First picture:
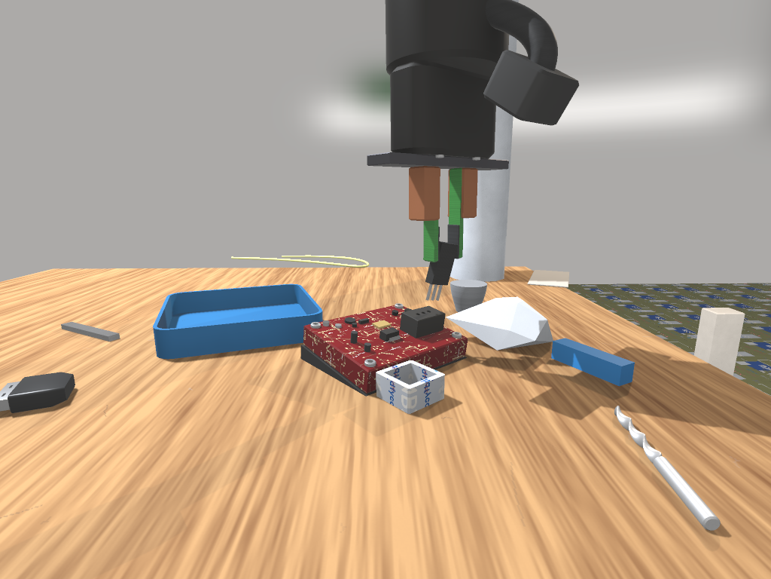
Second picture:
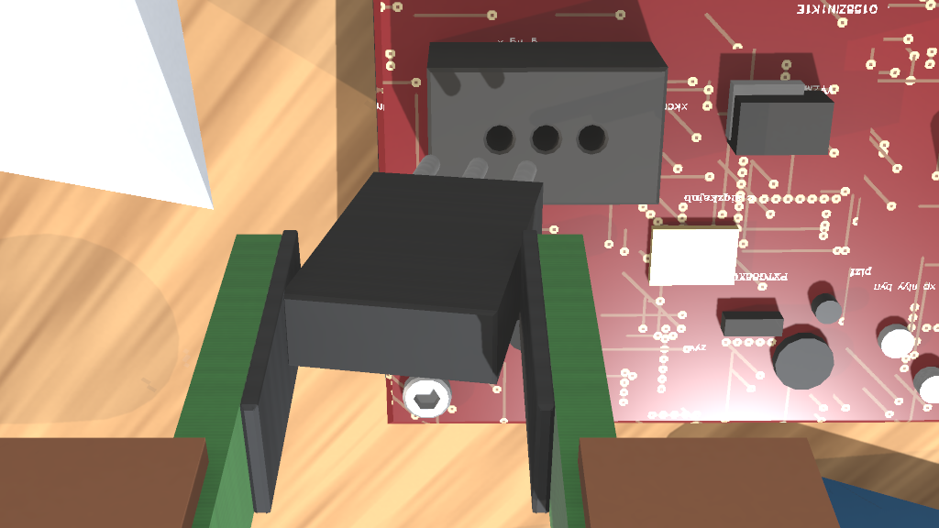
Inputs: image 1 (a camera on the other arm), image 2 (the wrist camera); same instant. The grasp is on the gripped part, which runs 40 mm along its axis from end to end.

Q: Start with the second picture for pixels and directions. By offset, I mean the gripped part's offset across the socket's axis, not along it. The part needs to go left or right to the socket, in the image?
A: Right
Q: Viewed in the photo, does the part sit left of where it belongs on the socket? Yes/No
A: Yes
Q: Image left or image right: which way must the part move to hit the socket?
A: Image right
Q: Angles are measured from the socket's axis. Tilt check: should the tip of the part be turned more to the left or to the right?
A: left
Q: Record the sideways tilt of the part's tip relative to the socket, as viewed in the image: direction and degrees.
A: Right, 10°
